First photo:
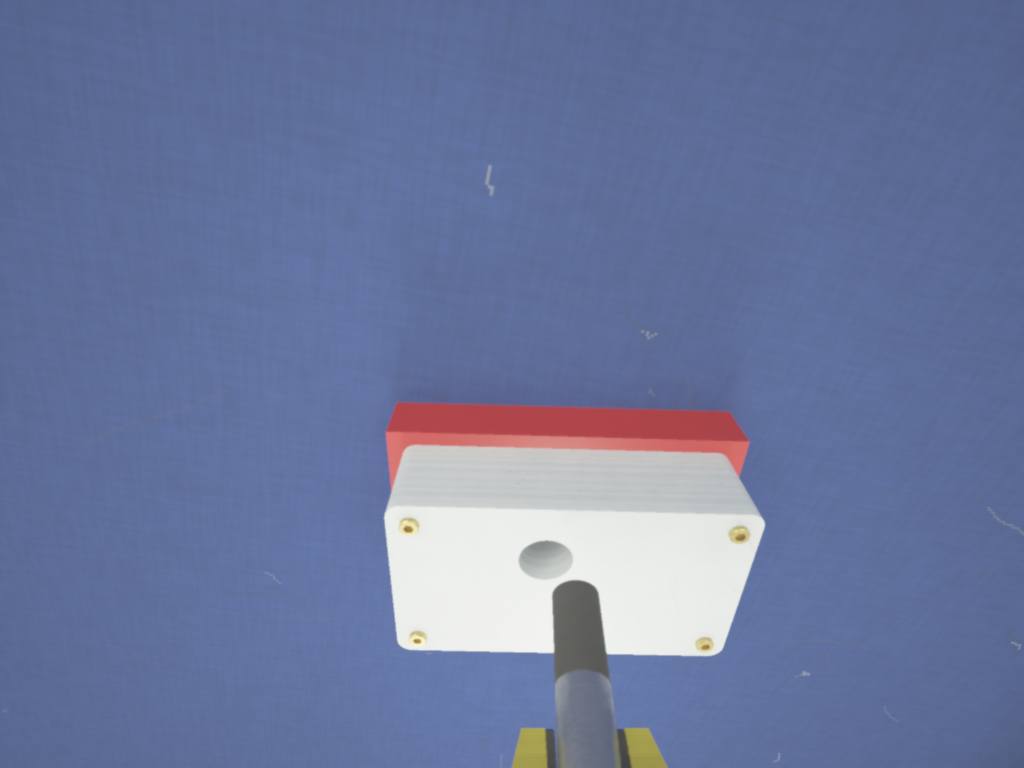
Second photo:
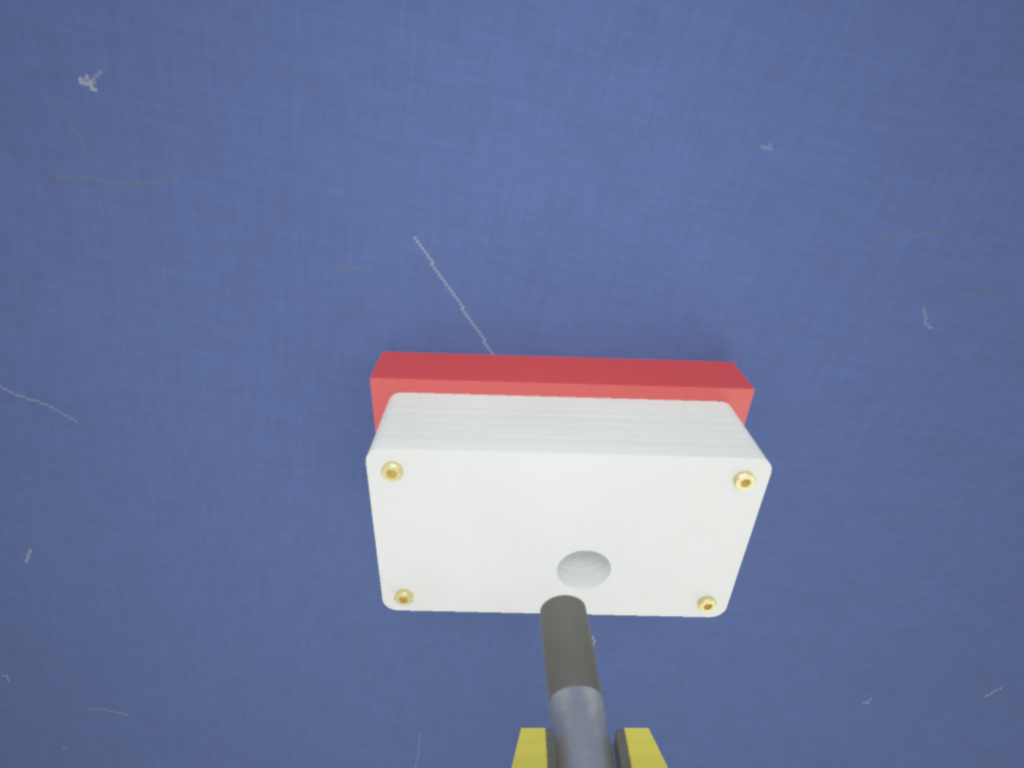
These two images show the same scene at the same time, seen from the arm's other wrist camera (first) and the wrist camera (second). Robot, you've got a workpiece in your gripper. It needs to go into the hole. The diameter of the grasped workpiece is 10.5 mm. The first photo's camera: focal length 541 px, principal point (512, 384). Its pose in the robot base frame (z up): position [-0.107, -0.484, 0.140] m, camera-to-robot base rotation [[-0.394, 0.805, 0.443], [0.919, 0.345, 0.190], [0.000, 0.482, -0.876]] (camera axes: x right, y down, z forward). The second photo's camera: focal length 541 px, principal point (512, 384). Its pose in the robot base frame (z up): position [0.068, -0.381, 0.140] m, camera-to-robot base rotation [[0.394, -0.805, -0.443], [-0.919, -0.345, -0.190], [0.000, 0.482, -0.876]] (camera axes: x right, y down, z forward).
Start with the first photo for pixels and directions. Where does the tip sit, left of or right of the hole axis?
Right

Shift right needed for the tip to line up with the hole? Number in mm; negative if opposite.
-6

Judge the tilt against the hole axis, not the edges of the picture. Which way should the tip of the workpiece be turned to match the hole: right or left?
Left

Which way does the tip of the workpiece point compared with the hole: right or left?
Right
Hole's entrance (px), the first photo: (545, 560)
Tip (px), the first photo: (575, 594)
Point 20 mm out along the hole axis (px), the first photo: (551, 635)
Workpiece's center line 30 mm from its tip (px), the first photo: (586, 738)
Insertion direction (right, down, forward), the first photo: [0.00, -0.48, 0.88]
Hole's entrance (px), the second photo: (583, 570)
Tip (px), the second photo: (562, 609)
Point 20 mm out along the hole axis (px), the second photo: (594, 645)
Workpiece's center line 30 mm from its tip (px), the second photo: (582, 753)
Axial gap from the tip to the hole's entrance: 11 mm
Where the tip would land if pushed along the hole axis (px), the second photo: (559, 572)
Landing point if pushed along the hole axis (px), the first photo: (570, 558)
